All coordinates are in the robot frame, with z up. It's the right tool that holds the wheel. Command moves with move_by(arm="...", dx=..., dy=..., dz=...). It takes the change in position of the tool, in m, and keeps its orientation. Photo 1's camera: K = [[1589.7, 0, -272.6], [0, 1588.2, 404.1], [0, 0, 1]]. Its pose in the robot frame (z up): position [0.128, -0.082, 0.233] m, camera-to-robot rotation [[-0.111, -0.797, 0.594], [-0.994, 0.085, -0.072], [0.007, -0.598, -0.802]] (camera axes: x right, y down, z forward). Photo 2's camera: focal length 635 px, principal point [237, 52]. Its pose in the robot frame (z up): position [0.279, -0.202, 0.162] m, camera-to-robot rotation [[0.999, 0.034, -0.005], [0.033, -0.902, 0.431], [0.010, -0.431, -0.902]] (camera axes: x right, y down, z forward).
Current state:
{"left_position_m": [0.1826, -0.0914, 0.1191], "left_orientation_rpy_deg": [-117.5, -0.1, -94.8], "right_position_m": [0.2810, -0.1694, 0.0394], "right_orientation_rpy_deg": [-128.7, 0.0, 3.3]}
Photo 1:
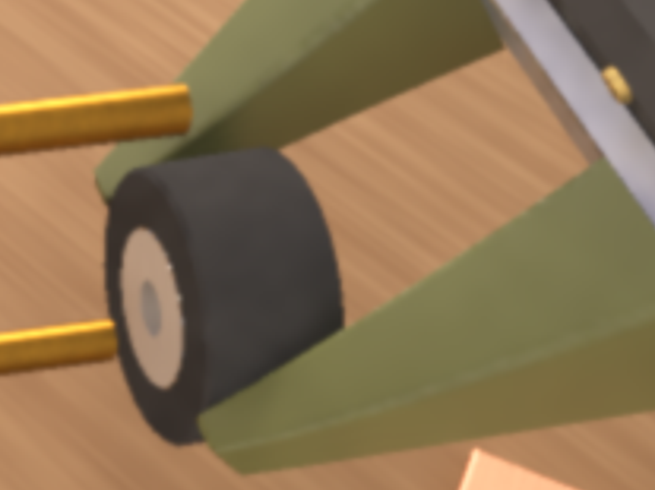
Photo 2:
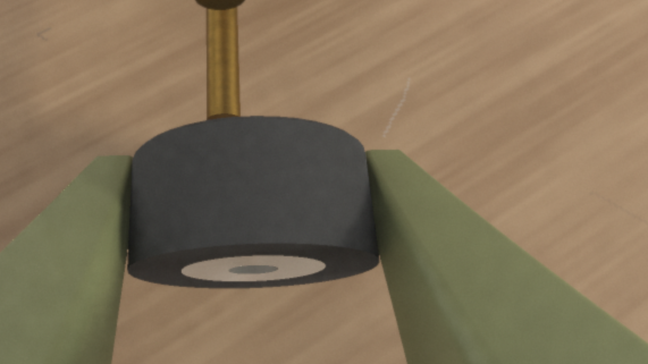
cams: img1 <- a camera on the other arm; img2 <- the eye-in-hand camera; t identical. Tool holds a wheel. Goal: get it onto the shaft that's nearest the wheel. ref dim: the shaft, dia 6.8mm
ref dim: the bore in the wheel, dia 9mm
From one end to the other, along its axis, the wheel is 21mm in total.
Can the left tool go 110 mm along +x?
move_by(arm="left", dx=0.1100, dy=0.0000, dz=0.0000)
